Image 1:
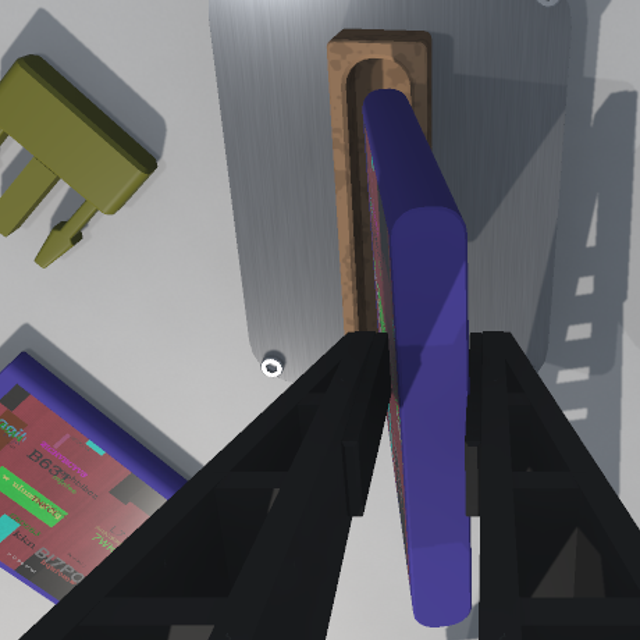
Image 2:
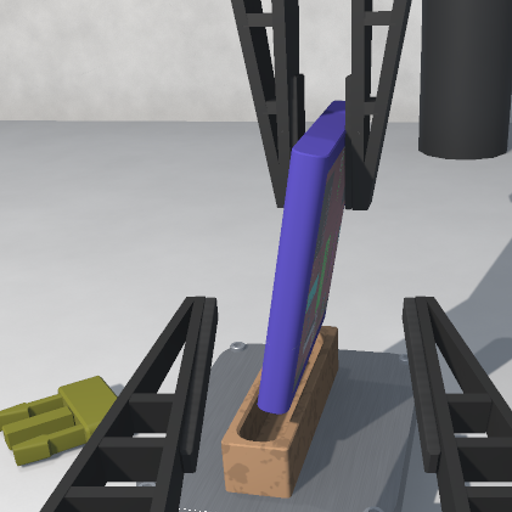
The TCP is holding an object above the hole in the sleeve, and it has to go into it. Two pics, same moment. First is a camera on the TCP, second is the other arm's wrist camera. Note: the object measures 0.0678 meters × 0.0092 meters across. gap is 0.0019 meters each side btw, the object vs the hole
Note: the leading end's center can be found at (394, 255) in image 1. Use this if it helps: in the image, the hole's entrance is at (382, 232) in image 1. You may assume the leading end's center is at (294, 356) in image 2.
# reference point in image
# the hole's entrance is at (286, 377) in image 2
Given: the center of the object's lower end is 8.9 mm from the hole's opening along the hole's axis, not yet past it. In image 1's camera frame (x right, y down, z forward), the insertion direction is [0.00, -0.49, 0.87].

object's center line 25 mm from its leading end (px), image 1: (405, 304)
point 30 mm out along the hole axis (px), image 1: (365, 287)
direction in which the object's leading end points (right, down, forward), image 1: [-0.17, -0.49, 0.86]
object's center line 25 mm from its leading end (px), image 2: (306, 283)
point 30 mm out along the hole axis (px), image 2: (282, 290)
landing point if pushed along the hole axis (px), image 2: (295, 380)
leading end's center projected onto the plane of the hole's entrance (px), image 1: (398, 240)
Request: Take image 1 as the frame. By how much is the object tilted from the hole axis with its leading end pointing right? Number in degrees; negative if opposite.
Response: -10
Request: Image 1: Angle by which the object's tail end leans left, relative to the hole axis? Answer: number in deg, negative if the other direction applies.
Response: -10
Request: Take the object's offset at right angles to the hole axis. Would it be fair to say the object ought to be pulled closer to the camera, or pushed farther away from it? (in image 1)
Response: pulled
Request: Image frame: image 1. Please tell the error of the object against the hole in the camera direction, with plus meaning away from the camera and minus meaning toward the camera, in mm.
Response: +0.8 mm
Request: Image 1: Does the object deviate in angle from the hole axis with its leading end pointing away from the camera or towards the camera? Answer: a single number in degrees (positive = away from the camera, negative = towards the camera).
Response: 3
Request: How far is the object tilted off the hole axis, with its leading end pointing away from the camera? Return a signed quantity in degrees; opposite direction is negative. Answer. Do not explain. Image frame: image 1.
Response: 3
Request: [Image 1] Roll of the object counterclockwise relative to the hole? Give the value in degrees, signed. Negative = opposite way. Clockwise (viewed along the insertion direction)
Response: 2
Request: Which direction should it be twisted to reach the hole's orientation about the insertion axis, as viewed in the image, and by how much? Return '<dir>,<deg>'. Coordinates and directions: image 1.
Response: clockwise,2
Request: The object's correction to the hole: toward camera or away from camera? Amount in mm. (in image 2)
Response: Away from camera, 2.7 mm.
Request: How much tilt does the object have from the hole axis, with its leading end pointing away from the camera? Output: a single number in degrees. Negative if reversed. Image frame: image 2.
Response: 2
